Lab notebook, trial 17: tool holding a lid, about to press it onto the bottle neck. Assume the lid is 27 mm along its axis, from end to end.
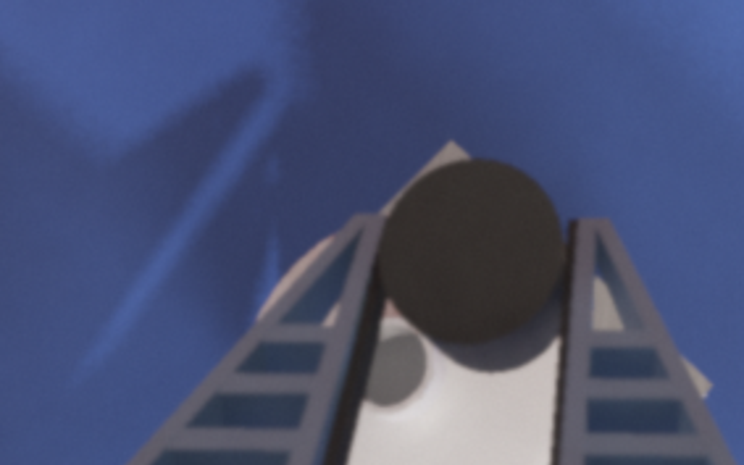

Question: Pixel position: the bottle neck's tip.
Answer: (388, 365)

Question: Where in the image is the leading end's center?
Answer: (496, 293)

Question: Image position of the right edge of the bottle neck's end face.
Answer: (435, 365)

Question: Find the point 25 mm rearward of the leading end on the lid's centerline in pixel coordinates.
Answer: (473, 251)

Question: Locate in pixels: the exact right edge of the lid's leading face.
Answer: (572, 293)

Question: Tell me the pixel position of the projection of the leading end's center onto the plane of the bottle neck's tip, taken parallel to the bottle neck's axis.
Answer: (507, 312)

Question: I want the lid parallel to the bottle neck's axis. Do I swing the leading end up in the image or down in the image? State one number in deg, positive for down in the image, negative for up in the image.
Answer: 0

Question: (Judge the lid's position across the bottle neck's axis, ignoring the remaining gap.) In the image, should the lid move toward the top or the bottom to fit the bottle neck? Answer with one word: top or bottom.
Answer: bottom

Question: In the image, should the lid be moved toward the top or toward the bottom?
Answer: Bottom
